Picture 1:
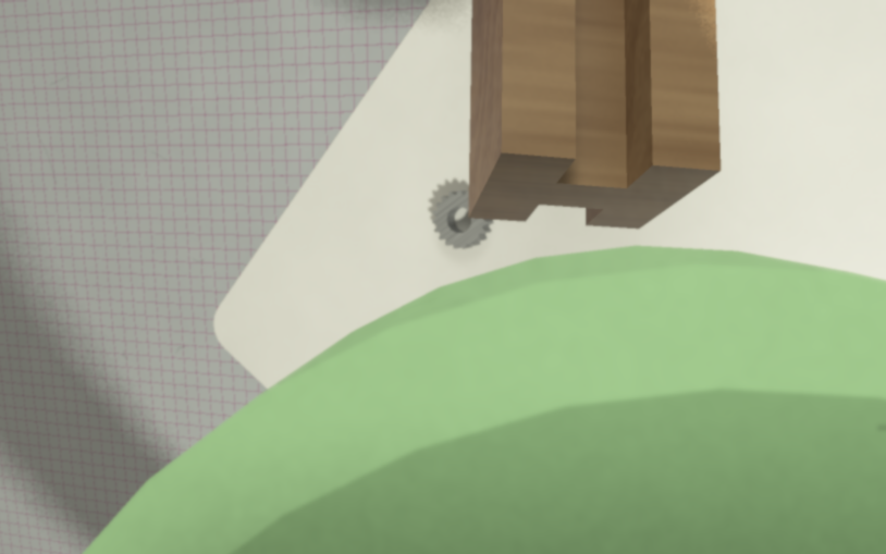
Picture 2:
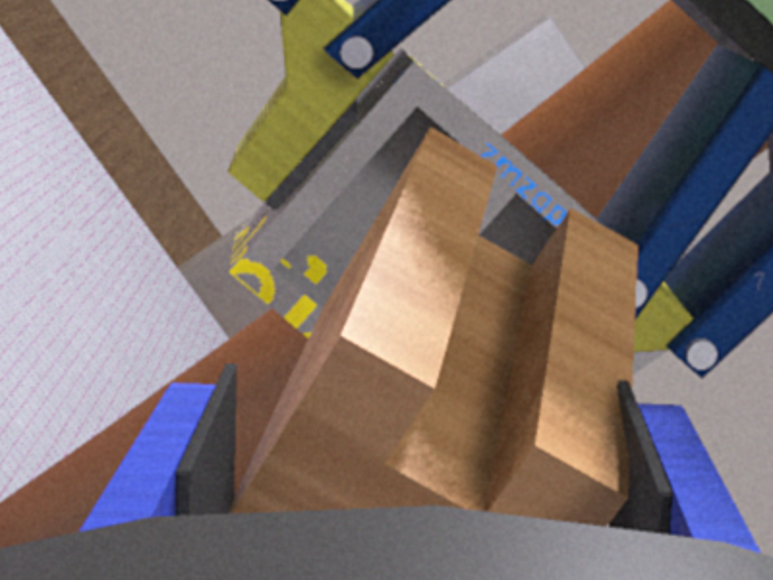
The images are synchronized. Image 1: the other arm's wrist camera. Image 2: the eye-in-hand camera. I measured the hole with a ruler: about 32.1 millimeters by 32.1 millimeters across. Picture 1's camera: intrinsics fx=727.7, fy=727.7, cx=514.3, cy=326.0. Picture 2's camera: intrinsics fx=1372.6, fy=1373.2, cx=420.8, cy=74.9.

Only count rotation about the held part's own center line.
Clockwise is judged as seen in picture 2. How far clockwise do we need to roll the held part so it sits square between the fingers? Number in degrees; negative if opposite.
-26

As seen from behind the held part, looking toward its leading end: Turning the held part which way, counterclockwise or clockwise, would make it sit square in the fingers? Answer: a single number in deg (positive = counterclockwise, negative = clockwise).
26

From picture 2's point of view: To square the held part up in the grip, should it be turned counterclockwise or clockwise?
Counterclockwise

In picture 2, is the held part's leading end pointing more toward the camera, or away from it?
Away
